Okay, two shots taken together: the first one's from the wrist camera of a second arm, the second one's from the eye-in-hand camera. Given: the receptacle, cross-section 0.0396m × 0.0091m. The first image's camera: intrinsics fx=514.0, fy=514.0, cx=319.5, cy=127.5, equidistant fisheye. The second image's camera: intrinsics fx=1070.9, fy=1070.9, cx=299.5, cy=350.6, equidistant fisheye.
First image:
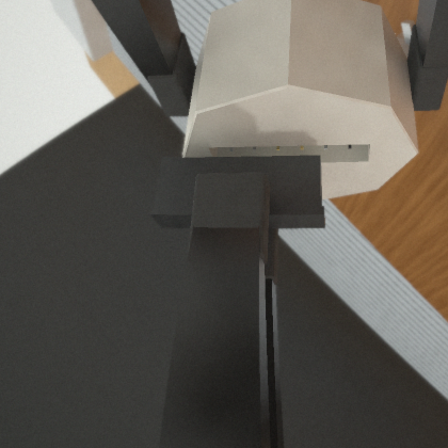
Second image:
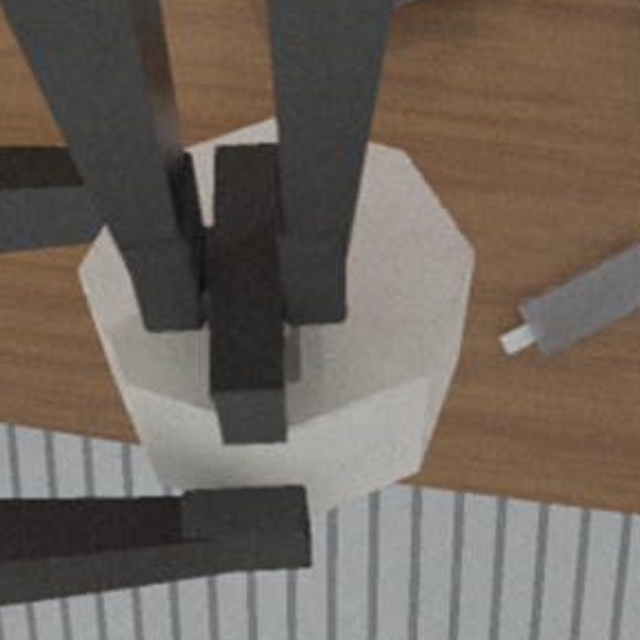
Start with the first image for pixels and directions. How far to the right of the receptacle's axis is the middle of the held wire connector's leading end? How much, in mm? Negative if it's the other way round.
-11.8
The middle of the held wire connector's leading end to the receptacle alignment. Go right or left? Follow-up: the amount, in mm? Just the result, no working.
11.8 mm right
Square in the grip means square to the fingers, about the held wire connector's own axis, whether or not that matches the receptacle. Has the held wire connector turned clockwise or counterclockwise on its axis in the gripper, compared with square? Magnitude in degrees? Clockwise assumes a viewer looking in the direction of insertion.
0°
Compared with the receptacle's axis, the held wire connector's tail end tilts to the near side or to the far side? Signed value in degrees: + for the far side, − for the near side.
0
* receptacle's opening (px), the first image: (289, 154)
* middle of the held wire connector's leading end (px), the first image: (241, 164)
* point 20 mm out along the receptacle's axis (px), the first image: (287, 230)
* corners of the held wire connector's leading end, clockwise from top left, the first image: (161, 157), (320, 154), (321, 170), (171, 172)
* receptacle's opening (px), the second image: (266, 270)
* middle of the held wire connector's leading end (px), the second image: (254, 322)
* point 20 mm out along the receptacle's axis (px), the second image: (257, 180)
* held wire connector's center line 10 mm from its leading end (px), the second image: (248, 280)
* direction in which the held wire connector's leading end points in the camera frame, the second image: [0.04, 0.54, 0.84]
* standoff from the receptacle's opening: 3.2 mm
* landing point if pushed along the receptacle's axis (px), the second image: (256, 335)
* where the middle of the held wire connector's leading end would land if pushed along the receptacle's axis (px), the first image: (242, 152)
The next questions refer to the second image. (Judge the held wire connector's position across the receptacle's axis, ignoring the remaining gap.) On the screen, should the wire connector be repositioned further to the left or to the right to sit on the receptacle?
It should be repositioned further to the right.
